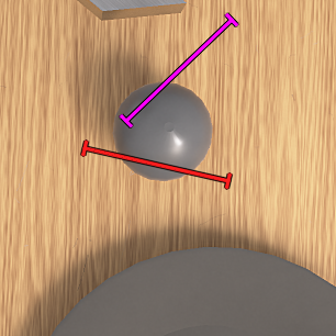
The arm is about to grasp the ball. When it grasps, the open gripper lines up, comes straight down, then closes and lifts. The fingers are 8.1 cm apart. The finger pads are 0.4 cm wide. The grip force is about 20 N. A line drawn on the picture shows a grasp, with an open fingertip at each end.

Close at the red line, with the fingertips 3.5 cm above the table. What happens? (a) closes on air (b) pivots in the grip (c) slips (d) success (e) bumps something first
c
